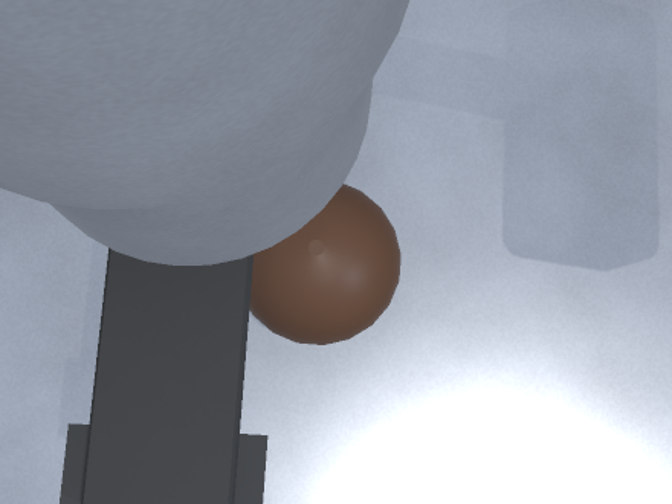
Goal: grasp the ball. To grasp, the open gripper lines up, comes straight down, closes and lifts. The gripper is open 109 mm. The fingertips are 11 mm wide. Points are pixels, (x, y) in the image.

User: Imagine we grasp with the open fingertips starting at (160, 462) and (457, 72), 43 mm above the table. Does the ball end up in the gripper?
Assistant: No
